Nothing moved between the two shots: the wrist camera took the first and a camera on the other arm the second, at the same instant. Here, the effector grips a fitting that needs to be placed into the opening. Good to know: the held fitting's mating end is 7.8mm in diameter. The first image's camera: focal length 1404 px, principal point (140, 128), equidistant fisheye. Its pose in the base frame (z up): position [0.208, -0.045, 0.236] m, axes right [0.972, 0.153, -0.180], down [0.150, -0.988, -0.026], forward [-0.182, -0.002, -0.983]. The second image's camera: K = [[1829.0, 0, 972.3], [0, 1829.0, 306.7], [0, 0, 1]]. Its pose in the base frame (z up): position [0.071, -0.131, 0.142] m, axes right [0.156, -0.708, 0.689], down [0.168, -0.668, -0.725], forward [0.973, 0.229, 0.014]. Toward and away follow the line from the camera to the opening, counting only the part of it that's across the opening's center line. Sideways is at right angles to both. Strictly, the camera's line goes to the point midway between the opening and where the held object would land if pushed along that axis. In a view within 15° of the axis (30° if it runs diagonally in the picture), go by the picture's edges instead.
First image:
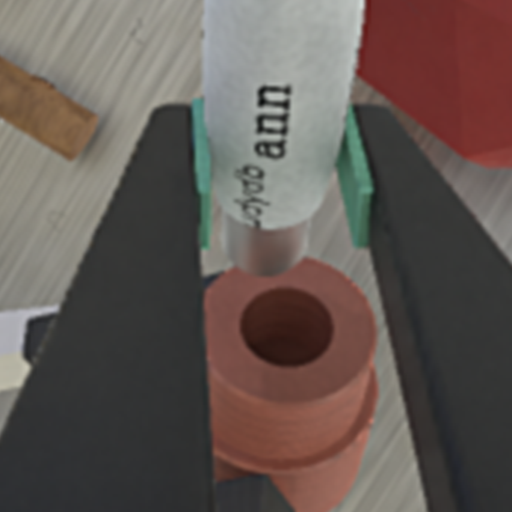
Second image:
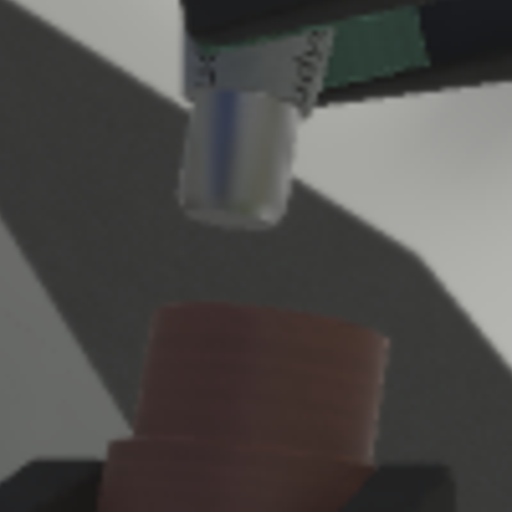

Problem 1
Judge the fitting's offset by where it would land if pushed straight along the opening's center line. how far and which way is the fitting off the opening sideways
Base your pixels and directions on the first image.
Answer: 3.1 mm left
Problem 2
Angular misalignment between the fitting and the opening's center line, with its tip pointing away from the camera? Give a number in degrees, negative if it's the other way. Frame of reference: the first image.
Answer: 0
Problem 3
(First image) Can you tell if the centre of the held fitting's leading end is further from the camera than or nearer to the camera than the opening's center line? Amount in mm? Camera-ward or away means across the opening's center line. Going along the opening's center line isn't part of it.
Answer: further, 3.3 mm
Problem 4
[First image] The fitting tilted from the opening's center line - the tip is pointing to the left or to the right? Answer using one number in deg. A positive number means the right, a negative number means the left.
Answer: 1
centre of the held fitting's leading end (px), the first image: (263, 247)
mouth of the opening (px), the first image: (287, 326)
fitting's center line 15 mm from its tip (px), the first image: (272, 139)
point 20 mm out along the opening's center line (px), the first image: (307, 194)
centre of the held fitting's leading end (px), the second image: (229, 219)
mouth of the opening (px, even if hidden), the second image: (274, 324)
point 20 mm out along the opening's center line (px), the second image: (312, 79)
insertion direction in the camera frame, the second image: [-0.08, 0.98, -0.20]
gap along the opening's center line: 7.4 mm
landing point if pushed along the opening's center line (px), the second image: (213, 314)
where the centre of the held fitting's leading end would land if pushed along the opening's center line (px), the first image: (258, 293)
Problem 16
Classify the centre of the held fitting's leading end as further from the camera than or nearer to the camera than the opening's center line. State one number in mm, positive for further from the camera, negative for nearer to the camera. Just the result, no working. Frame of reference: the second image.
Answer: -1.2
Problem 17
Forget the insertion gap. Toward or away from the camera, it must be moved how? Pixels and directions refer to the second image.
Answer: Away from the camera
